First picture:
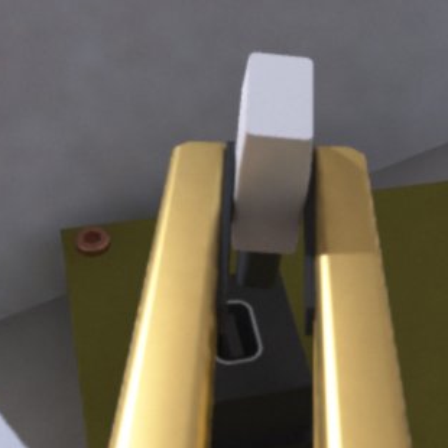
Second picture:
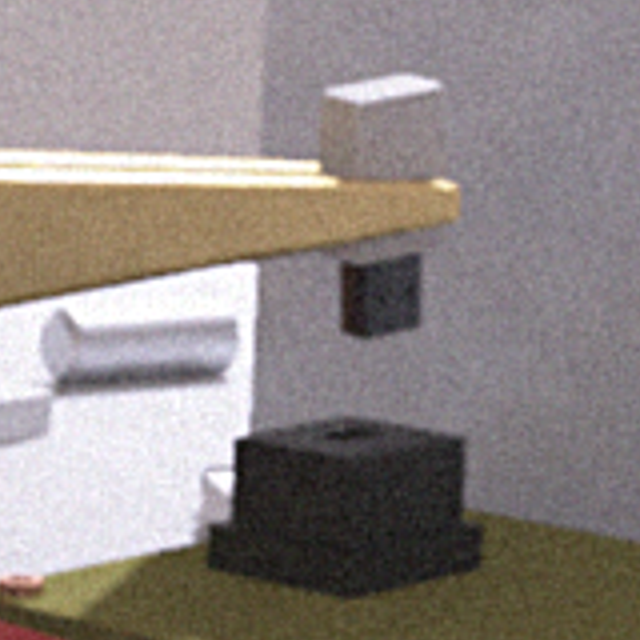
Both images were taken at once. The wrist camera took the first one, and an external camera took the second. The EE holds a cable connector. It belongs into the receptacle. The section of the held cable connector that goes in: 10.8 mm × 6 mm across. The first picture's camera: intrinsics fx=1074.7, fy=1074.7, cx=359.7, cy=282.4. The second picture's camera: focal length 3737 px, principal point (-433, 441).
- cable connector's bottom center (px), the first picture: (257, 258)
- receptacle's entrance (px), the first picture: (232, 331)
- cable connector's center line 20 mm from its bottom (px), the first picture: (270, 165)
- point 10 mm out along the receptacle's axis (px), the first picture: (232, 287)
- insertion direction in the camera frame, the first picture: [-0.08, 0.68, 0.73]
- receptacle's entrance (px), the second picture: (350, 435)
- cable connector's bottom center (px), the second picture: (380, 329)
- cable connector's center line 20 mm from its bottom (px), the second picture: (382, 182)
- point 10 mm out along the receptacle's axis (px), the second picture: (353, 361)
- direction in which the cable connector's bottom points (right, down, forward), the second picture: [0.06, 0.95, 0.31]
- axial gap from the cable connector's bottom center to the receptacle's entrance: 14.8 mm
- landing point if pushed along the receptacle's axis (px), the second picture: (375, 439)
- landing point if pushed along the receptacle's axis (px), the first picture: (256, 325)
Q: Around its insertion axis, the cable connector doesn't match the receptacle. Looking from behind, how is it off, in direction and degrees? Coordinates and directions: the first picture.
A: Clockwise by 12.9°
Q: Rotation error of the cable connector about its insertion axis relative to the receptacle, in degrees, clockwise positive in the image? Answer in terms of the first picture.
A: +12.9
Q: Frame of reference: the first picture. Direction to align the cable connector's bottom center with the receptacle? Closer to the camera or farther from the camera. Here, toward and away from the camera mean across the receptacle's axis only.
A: closer
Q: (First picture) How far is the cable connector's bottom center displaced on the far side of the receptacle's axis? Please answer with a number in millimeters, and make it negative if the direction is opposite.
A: 1.1
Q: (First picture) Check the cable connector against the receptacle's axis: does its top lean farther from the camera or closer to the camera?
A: closer
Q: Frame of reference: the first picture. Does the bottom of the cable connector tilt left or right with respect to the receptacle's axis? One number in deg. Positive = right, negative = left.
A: -4.3
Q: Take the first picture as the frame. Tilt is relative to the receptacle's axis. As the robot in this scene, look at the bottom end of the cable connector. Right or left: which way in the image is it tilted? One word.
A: left
